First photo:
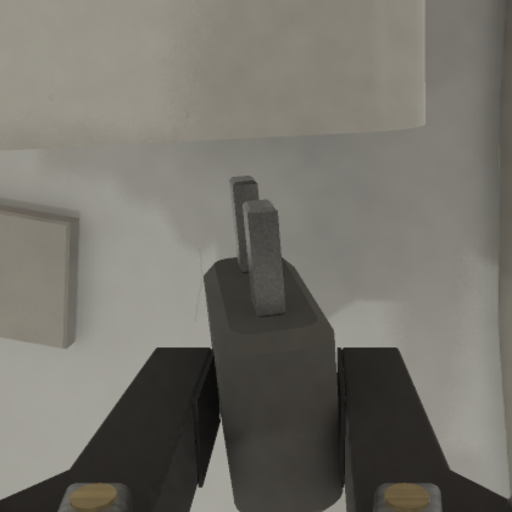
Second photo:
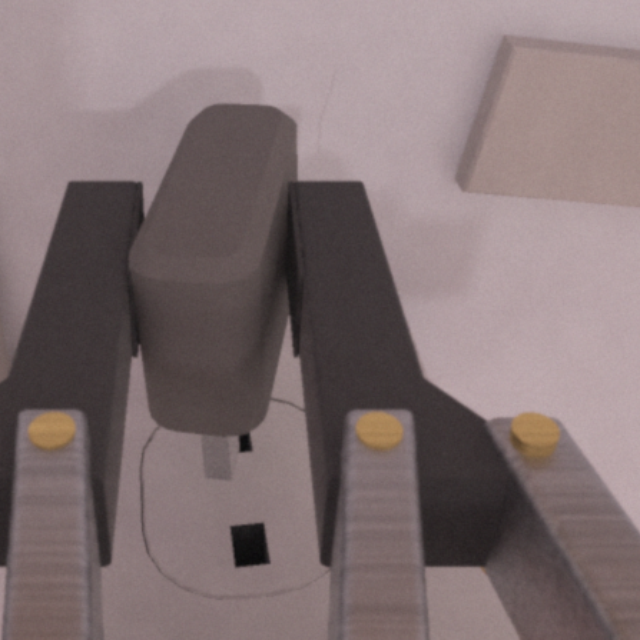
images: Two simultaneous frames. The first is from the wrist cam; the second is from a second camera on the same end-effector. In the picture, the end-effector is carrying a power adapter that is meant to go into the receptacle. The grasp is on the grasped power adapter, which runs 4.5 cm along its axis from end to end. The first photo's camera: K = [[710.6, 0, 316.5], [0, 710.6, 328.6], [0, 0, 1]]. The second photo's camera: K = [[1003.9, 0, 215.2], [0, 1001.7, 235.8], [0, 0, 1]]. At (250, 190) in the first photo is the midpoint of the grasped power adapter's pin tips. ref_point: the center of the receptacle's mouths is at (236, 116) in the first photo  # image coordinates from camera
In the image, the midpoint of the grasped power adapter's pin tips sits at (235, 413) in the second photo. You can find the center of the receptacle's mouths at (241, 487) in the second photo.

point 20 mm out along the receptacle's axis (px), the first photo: (249, 260)
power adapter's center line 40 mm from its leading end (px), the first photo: (272, 427)
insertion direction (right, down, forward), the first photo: [-0.06, -0.94, -0.34]
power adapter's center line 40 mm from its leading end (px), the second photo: (221, 201)
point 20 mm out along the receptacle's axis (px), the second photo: (236, 398)
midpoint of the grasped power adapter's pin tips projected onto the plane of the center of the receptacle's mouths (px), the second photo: (238, 459)
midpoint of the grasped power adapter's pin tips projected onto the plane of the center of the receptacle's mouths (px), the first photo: (243, 114)
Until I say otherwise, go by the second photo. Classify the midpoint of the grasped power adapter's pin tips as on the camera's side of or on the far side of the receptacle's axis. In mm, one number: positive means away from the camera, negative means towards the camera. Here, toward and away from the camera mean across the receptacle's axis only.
+5.8
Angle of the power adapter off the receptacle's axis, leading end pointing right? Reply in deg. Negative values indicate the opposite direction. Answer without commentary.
0
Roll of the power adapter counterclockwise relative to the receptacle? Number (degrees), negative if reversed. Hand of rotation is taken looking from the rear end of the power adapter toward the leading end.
-16
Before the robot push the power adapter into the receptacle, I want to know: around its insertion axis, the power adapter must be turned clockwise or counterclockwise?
Counterclockwise
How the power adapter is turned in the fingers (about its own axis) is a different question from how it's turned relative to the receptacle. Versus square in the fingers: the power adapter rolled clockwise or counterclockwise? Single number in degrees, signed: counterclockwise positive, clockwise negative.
-11
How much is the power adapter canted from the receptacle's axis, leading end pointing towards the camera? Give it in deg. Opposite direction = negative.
+1
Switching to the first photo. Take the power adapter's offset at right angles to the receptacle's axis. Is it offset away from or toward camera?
Away
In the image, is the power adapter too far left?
No
